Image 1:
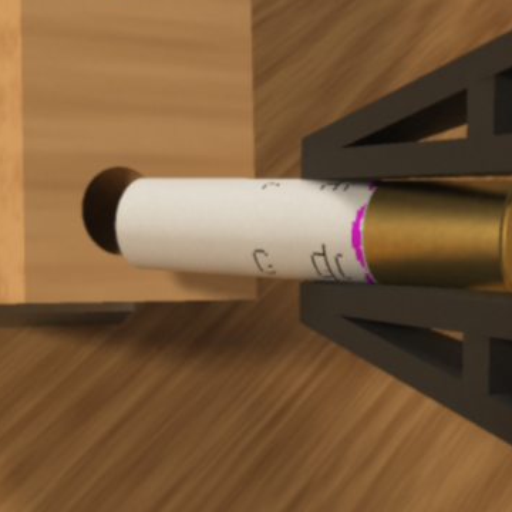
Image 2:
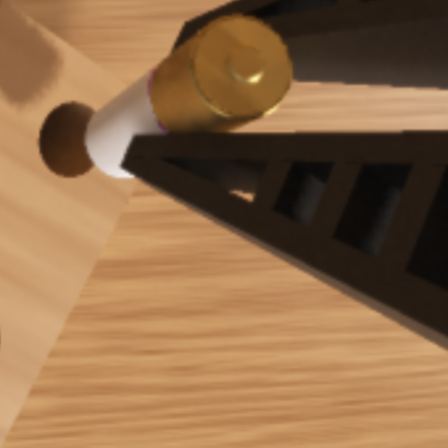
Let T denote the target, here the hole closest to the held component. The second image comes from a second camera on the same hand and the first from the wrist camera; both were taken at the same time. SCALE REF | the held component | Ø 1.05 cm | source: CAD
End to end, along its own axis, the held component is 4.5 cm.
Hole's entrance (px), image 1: (121, 211)
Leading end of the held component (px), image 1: (141, 223)
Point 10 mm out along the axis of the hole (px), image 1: (163, 204)
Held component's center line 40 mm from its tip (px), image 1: (481, 236)
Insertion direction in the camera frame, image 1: [-0.44, 0.03, 0.90]
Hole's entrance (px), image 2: (72, 139)
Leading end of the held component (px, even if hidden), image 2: (122, 140)
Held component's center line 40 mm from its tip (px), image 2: (227, 75)
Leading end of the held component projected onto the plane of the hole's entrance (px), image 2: (89, 133)
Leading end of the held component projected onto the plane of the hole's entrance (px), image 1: (106, 227)
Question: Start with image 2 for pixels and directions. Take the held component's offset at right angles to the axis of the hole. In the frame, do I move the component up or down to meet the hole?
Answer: down
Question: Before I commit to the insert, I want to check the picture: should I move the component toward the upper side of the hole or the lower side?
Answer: Move it toward the lower side in the picture.
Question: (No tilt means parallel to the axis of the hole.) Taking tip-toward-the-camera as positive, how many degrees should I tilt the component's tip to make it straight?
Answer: 21 degrees
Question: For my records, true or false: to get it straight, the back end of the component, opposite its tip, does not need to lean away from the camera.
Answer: False
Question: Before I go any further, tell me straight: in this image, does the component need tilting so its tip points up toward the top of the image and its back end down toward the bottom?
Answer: Yes
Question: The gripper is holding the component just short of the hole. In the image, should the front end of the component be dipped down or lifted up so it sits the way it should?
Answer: up
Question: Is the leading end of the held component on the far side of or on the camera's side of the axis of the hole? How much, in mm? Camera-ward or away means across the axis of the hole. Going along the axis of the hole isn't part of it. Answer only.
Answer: Far side, 3 mm
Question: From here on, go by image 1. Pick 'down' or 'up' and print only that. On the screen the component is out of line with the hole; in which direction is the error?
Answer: down
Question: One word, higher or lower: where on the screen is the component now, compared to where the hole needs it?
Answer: lower
